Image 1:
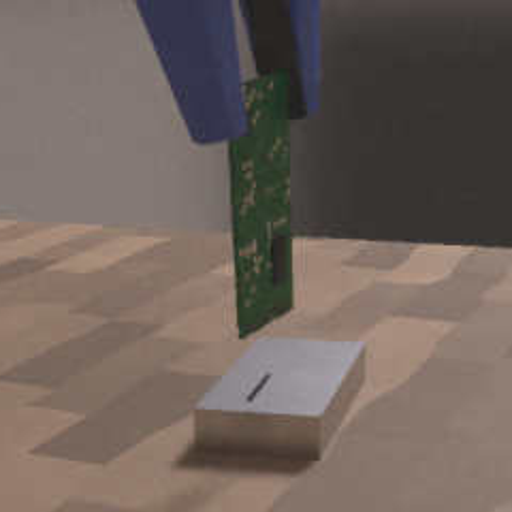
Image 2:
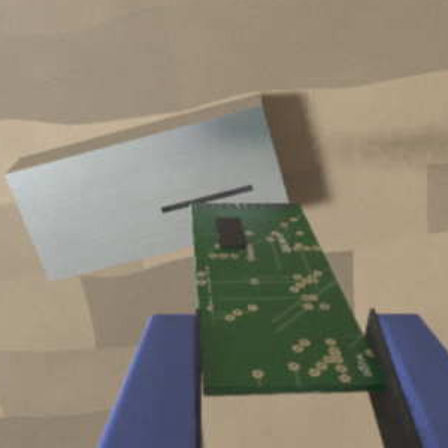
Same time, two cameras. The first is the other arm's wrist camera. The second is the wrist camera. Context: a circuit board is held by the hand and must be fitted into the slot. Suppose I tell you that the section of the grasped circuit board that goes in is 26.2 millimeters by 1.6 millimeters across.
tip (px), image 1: (266, 324)
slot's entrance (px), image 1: (259, 387)
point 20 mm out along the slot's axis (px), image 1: (258, 318)
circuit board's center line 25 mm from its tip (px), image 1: (263, 232)
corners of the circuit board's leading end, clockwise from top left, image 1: (237, 339), (288, 308), (293, 309), (243, 340)
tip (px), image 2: (245, 205)
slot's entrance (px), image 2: (206, 199)
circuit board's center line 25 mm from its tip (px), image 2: (259, 257)
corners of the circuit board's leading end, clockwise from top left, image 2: (190, 202), (298, 202), (298, 208), (190, 208)
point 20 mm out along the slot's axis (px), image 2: (203, 233)
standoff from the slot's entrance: 21.8 mm
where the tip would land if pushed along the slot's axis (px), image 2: (243, 171)
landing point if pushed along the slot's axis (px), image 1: (267, 401)

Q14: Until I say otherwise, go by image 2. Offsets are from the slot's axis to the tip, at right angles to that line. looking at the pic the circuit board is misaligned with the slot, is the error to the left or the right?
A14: to the right

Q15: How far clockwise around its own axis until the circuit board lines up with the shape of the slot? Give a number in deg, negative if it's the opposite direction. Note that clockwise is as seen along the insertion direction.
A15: -18

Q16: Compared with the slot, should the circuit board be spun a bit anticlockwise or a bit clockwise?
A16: anticlockwise

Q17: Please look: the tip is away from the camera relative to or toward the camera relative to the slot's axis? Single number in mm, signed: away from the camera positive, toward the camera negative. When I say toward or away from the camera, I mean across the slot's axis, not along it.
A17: -8.6

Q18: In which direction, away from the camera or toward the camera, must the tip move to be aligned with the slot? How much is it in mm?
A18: away, 8.6 mm

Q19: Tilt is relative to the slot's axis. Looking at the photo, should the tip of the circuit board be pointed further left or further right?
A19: It should be pointed further right.

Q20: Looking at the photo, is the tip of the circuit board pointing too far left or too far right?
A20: It's pointing too far left.

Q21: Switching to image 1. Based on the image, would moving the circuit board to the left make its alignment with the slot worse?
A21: No

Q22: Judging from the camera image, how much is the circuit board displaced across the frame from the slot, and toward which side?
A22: 2.3 mm toward the right
